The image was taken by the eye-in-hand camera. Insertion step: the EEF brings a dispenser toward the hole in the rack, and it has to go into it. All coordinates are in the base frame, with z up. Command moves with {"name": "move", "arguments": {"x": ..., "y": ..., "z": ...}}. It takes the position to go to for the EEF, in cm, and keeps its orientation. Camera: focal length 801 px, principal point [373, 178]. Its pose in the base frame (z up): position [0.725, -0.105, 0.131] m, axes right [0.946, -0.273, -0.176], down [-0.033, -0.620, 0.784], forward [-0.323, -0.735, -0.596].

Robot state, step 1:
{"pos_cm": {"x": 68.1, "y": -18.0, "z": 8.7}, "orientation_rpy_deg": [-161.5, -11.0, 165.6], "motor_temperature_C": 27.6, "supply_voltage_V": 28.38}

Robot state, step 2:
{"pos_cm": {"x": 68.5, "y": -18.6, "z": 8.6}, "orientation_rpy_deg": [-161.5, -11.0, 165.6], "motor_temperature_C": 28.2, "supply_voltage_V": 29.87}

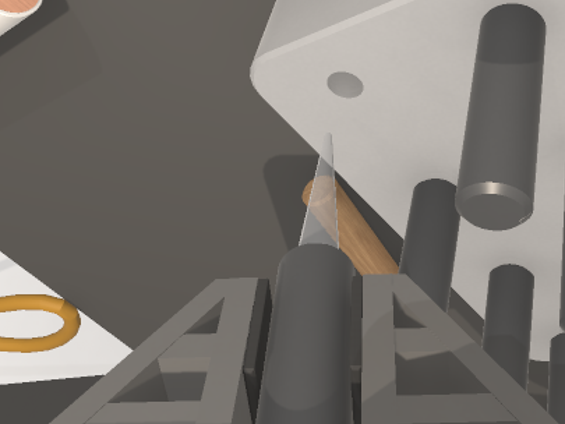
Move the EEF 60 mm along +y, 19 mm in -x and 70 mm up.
{"name": "move", "arguments": {"x": 66.6, "y": -12.6, "z": 15.6}}
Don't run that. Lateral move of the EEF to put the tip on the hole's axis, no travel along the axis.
{"name": "move", "arguments": {"x": 68.5, "y": -18.7, "z": 8.6}}
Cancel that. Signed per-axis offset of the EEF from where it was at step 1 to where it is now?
{"x": 0.4, "y": -0.6, "z": -0.1}
